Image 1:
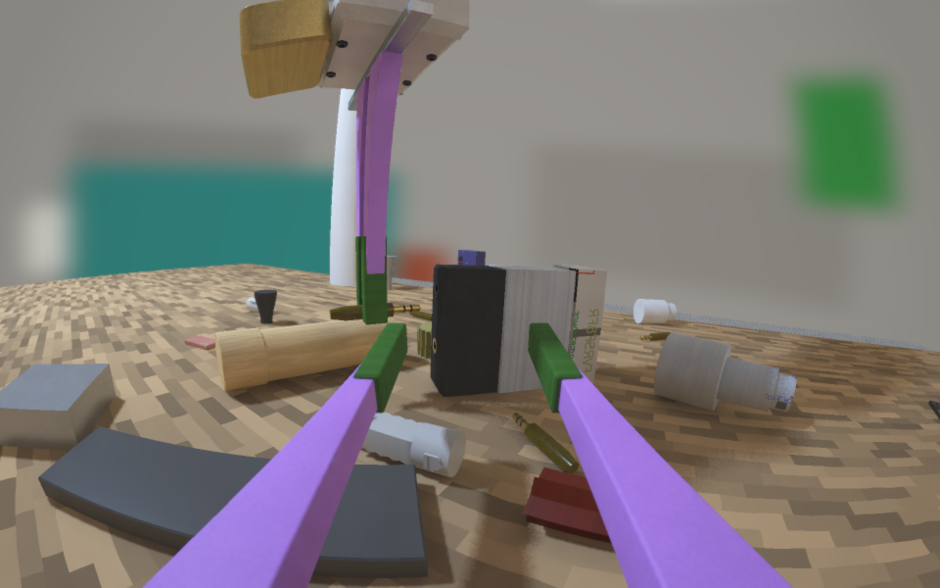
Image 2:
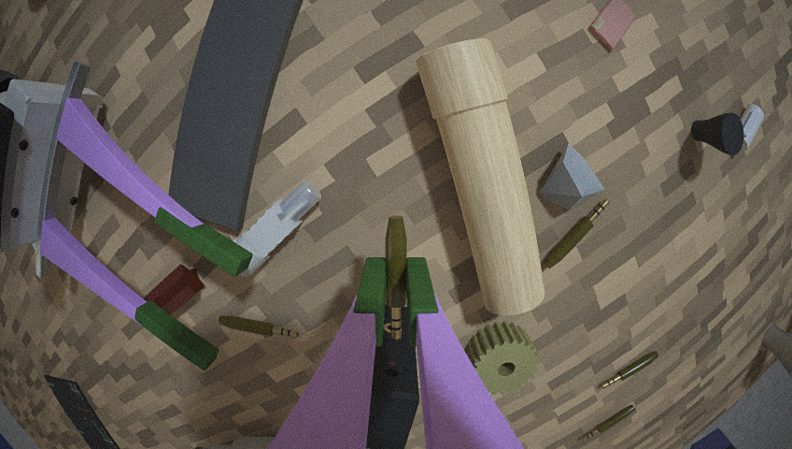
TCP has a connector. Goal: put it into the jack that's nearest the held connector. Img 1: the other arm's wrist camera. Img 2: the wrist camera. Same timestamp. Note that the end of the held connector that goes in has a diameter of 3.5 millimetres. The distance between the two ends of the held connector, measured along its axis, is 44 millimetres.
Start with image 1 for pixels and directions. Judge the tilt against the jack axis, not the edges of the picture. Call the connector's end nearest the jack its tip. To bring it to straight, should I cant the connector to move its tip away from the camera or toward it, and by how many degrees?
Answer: Tip toward the camera, 10°
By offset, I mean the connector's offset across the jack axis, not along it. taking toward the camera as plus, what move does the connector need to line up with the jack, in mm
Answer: +2 mm
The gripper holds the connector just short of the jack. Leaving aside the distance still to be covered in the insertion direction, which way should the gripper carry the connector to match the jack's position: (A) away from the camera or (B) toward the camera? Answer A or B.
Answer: B
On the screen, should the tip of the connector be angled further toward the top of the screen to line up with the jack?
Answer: No
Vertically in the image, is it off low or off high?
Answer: Low
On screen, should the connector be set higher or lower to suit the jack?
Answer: higher
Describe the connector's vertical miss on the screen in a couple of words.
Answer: Too far down
